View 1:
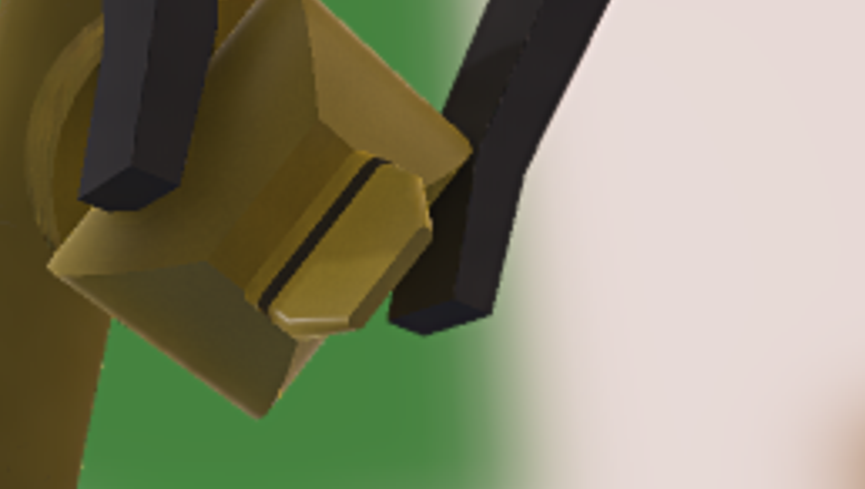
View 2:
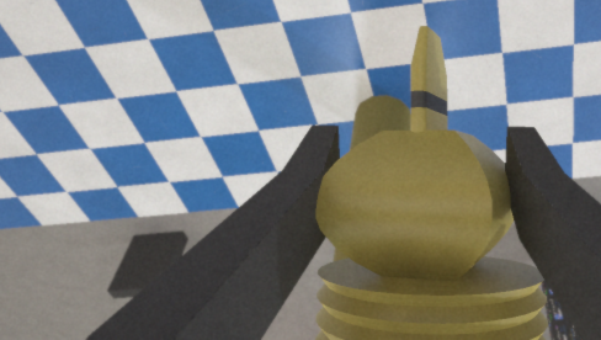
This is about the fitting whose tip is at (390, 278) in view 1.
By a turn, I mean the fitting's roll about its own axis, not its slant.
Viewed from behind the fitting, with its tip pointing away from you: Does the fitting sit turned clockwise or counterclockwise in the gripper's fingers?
counterclockwise
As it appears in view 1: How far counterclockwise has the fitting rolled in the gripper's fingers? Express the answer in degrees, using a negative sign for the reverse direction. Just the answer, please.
-15
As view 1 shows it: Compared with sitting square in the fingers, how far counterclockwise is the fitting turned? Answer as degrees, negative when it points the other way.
-15
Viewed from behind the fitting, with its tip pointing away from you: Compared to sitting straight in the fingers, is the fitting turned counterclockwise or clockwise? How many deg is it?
15° counterclockwise
